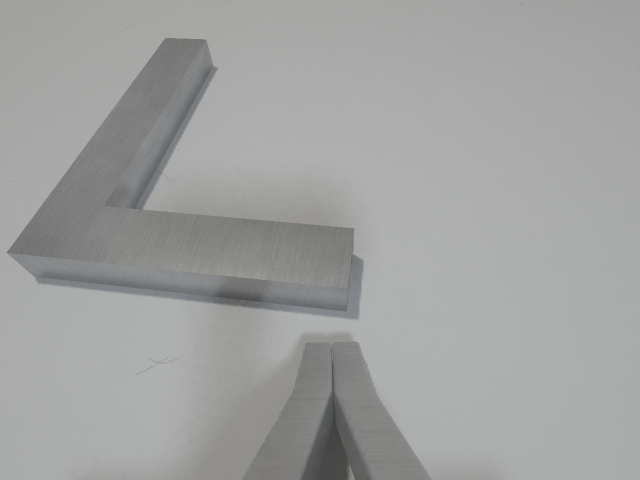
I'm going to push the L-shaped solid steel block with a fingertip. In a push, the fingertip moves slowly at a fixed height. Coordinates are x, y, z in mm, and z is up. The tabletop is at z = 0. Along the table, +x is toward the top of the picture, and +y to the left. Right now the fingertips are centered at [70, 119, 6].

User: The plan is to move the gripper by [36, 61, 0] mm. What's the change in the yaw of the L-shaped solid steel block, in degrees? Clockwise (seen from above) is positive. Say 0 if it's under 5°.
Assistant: 0
